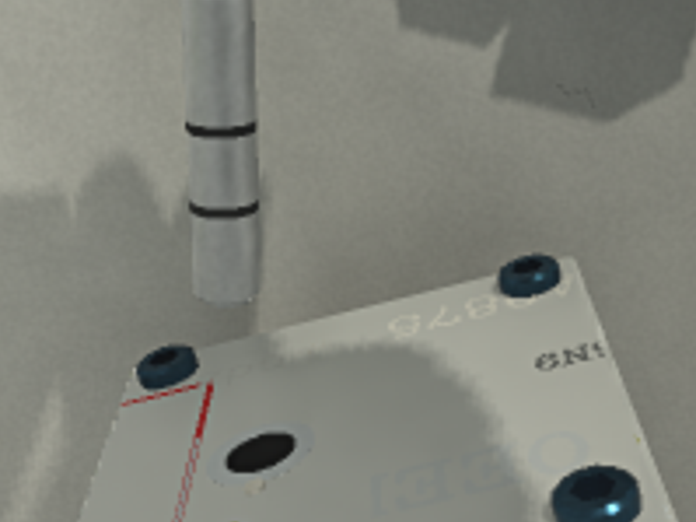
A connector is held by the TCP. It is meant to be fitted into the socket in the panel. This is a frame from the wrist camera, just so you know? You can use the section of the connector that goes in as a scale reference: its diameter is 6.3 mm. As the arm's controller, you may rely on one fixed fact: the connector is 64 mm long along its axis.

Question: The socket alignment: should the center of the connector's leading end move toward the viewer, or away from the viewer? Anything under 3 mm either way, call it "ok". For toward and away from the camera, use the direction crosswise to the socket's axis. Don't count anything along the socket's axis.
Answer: toward
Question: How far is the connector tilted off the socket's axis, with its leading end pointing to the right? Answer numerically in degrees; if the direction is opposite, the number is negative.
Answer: -15
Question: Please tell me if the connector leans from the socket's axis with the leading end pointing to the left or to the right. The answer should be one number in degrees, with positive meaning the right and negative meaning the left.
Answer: -15
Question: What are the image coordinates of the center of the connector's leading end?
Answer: (227, 298)
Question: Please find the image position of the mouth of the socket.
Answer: (260, 452)
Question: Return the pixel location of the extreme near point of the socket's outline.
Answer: (266, 469)
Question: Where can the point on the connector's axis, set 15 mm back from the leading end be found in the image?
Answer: (222, 145)
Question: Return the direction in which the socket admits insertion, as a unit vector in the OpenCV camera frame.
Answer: [0.26, 0.90, 0.34]
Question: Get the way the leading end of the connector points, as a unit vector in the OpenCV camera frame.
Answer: [-0.01, 0.94, 0.33]
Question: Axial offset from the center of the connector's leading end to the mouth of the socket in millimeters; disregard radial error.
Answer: 14 mm
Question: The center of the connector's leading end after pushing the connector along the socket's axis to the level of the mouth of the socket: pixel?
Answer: (271, 427)
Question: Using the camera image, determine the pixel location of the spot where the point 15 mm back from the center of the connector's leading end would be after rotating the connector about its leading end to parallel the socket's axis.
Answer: (178, 152)
